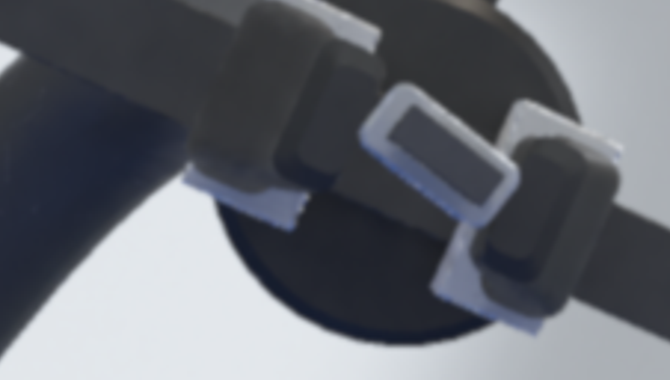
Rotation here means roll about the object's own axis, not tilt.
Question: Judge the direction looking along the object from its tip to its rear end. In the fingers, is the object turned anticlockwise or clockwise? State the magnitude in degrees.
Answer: 13.4° clockwise

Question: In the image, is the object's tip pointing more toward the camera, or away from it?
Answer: toward

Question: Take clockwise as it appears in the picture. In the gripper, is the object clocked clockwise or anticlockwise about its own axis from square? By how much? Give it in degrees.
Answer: 13.4° clockwise
